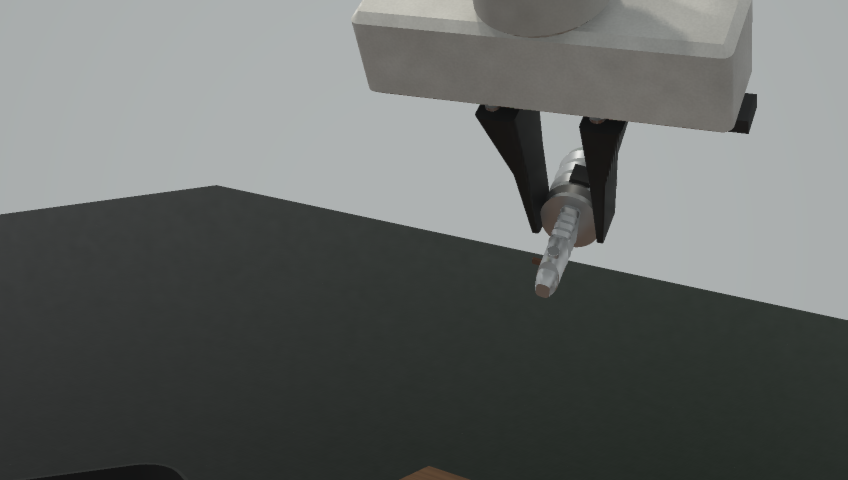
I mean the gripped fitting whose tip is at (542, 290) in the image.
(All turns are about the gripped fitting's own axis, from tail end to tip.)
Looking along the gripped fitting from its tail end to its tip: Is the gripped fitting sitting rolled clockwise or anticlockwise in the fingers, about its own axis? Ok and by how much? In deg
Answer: 11° anticlockwise
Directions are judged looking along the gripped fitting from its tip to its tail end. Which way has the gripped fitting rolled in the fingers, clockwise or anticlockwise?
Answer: Clockwise
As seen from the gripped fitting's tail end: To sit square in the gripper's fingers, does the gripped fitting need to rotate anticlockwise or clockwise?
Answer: Clockwise
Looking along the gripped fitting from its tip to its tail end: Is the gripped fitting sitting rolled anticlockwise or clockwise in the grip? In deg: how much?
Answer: 11° clockwise
